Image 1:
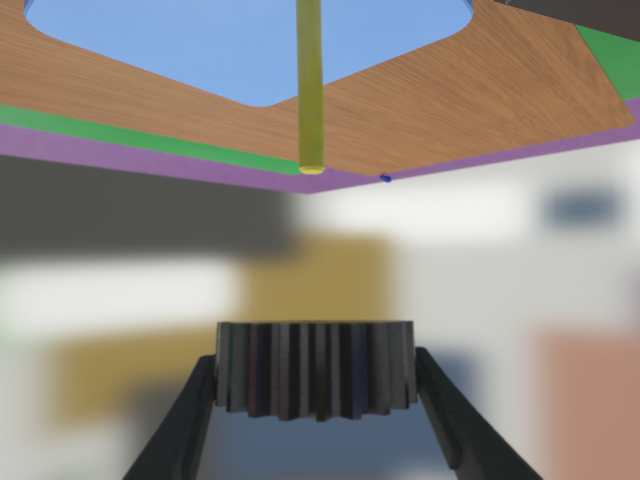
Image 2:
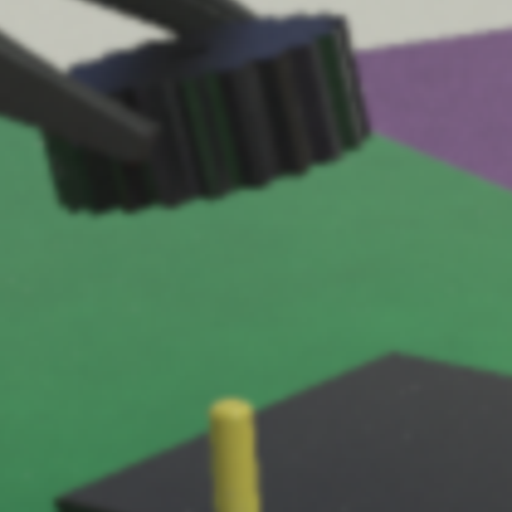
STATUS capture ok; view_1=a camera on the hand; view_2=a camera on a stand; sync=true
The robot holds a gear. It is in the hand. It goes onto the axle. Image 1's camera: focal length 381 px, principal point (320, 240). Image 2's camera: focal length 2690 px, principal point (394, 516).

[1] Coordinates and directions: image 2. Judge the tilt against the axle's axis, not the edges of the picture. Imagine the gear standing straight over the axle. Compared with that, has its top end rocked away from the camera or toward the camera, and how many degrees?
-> Away from the camera, 3 degrees.
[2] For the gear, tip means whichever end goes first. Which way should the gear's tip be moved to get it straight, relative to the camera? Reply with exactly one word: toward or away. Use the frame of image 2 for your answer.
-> away
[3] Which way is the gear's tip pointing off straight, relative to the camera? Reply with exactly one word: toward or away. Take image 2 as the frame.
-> toward
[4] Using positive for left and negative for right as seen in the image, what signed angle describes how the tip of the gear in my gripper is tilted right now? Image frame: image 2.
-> -9°
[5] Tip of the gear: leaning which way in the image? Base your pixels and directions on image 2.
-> Right
